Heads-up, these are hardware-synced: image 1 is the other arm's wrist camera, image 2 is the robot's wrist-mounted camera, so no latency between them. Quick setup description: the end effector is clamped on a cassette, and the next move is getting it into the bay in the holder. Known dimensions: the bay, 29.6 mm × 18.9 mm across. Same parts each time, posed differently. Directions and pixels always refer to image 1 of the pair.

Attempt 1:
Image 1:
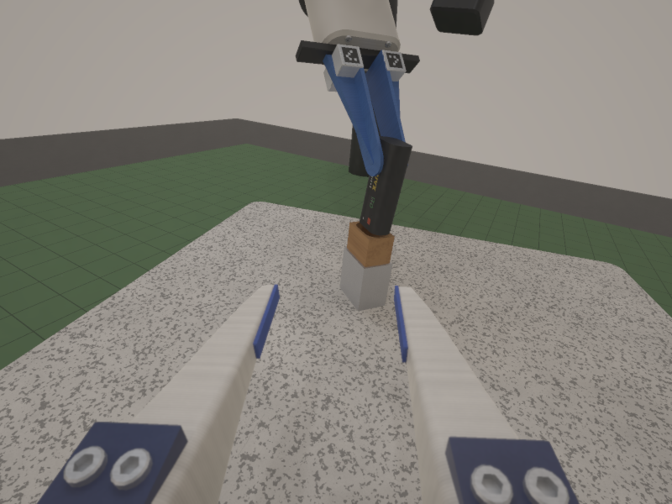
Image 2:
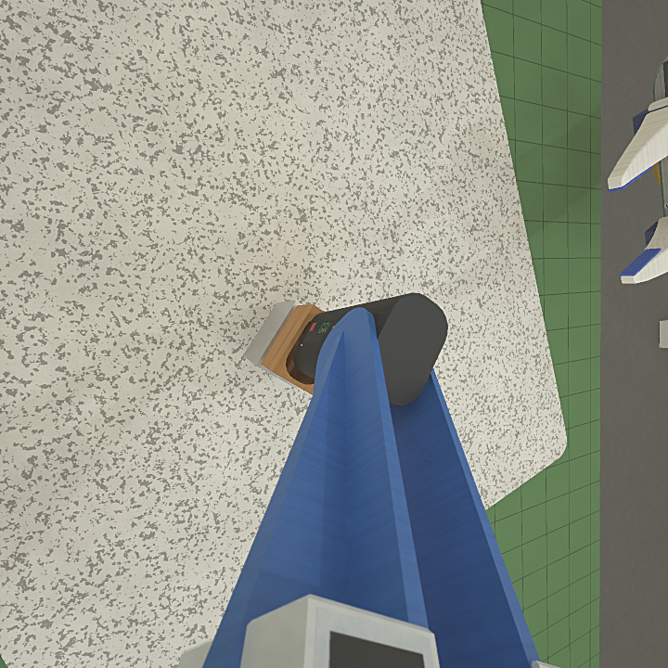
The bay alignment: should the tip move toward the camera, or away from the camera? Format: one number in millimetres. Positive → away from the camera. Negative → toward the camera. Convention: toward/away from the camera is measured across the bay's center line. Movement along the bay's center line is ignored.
3
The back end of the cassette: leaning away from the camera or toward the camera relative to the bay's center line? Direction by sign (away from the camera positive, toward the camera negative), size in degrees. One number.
-1
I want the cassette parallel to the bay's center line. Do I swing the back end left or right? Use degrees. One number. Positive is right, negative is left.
-4
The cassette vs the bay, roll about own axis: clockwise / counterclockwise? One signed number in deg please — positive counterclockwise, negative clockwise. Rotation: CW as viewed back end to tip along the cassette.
1
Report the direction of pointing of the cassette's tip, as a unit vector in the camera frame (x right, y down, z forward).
[-0.16, 0.86, 0.49]

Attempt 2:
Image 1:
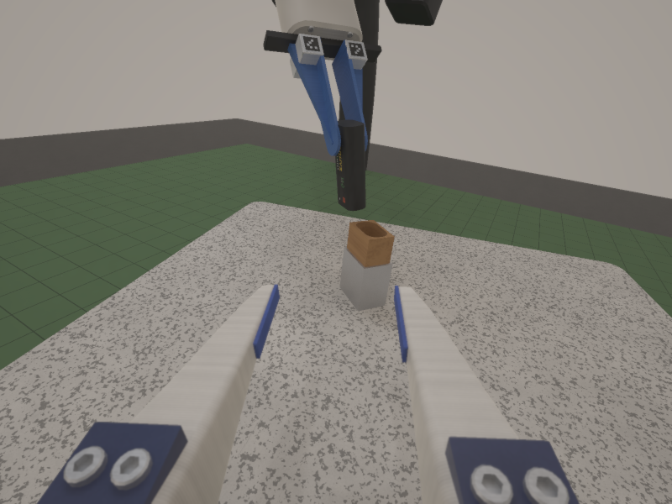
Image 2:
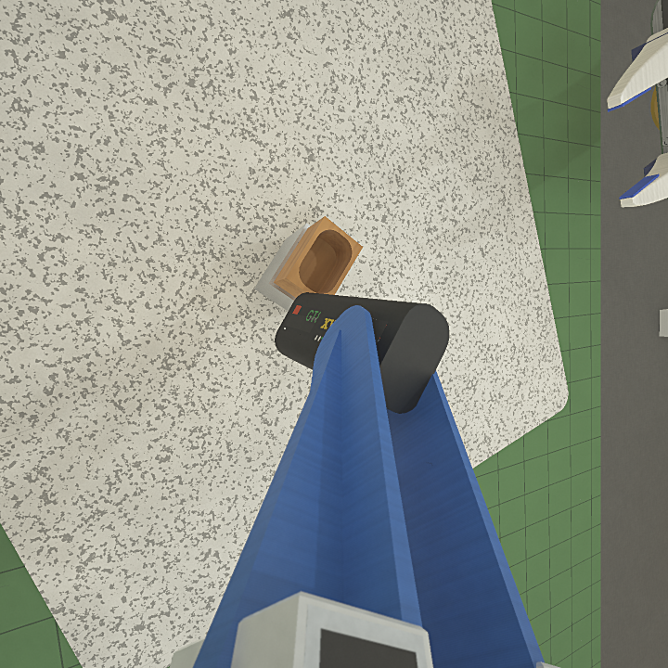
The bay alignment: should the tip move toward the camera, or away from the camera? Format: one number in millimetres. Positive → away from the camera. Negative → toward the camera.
-26
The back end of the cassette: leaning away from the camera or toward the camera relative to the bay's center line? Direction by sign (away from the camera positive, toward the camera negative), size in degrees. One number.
-4
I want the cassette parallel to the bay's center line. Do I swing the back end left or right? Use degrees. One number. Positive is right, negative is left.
8
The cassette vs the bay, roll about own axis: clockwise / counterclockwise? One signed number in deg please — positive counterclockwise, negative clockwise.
2
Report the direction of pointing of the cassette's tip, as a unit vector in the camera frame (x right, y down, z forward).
[0.06, 0.85, 0.52]

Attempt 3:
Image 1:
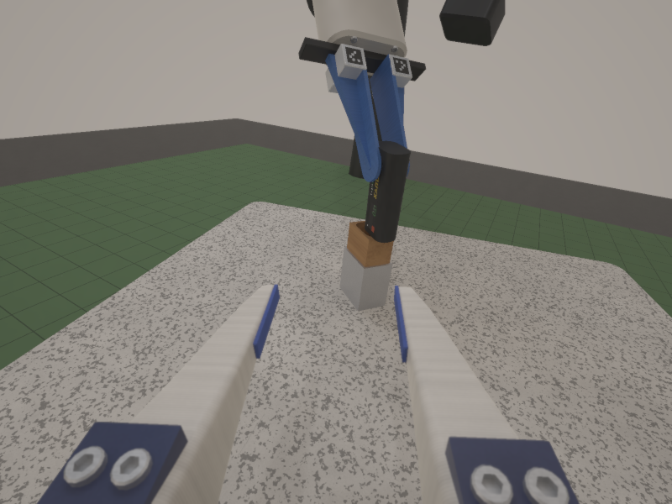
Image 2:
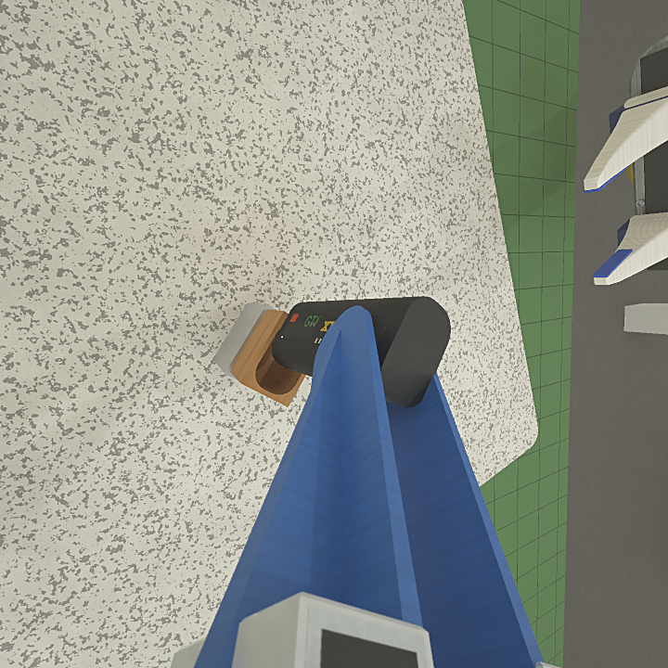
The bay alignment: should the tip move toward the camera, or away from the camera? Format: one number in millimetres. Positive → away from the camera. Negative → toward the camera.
9
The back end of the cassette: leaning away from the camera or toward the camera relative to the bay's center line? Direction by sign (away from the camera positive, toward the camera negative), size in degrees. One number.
-7
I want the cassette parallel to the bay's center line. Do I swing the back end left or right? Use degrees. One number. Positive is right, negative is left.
1
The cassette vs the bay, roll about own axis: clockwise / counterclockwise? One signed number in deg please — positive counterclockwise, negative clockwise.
0
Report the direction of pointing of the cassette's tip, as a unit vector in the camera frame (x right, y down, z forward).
[-0.05, 0.82, 0.57]

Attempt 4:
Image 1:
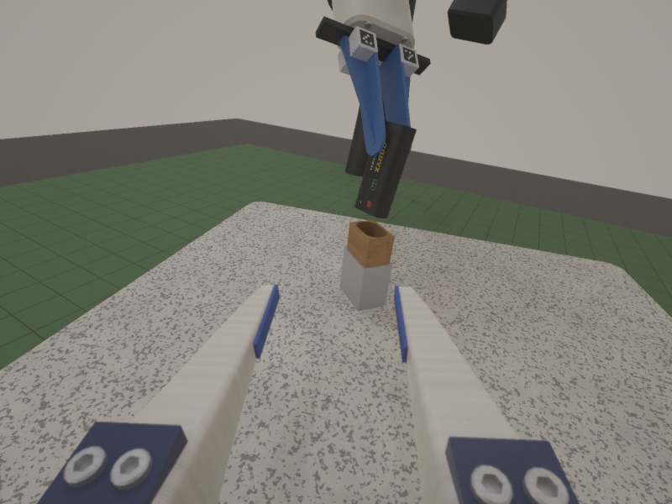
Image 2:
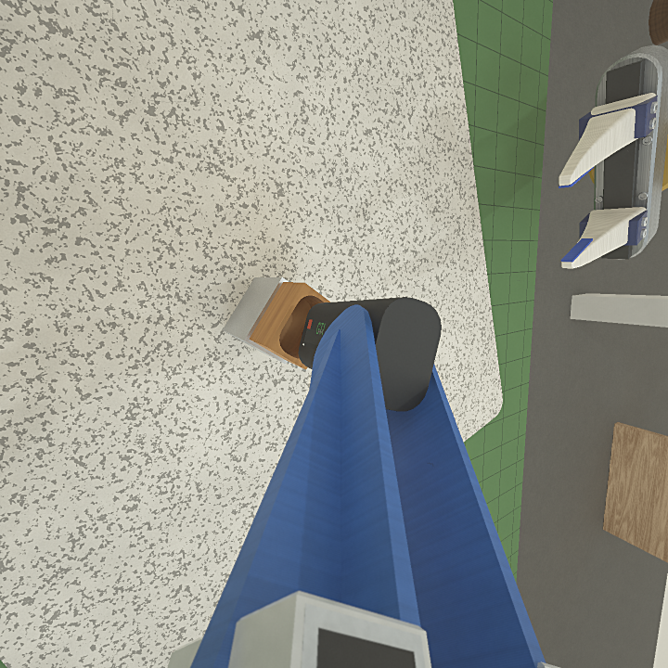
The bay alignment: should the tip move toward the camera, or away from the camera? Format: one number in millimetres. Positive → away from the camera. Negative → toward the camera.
0
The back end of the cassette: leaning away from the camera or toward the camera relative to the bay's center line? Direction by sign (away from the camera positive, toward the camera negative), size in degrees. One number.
9
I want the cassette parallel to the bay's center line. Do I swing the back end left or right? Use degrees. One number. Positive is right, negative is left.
-9
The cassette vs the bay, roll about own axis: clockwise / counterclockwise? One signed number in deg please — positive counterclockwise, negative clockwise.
17
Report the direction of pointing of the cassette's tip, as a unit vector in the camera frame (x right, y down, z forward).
[-0.26, 0.90, 0.34]

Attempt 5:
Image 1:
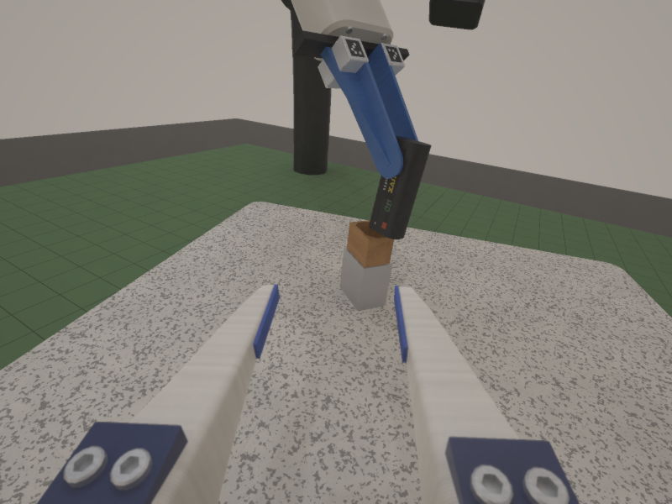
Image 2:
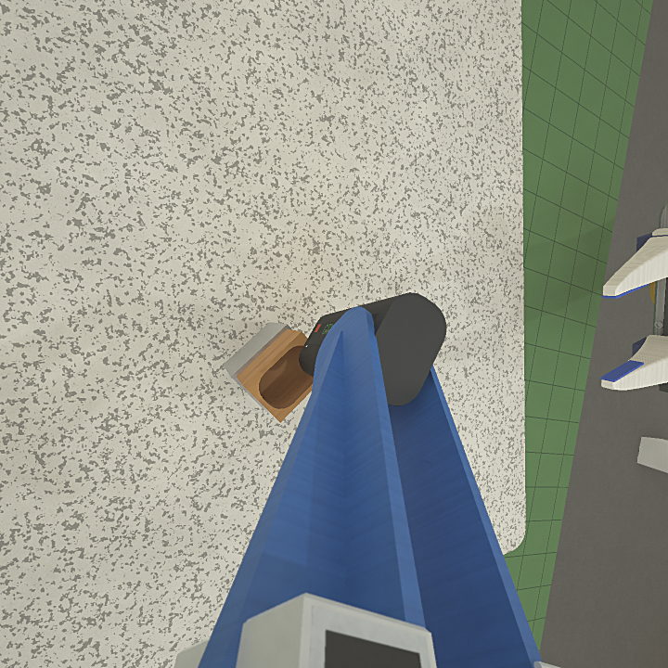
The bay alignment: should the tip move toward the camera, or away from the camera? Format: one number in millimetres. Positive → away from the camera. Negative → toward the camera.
16
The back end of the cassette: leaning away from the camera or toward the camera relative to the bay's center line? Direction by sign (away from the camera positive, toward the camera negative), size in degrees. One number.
3
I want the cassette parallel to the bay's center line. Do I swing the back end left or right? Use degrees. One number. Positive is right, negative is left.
-5
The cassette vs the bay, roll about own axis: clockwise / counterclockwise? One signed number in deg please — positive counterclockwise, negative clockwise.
17
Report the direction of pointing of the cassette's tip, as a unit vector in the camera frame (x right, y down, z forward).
[-0.18, 0.89, 0.43]

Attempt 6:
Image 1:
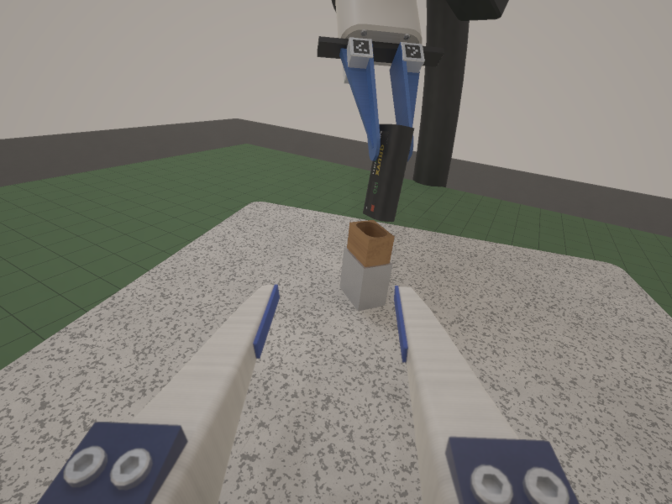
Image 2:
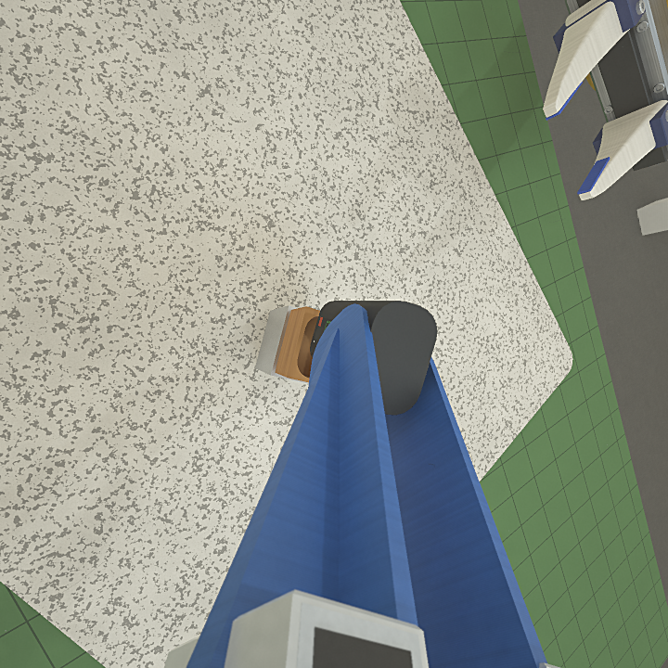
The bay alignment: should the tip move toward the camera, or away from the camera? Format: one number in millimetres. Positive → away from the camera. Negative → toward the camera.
5
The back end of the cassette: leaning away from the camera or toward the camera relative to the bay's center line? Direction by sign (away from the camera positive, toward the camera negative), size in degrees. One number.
11
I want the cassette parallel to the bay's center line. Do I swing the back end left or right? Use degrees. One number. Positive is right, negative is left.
-3
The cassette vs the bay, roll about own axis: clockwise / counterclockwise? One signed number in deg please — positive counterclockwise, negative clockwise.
0
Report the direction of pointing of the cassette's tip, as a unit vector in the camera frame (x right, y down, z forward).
[-0.16, 0.94, 0.30]
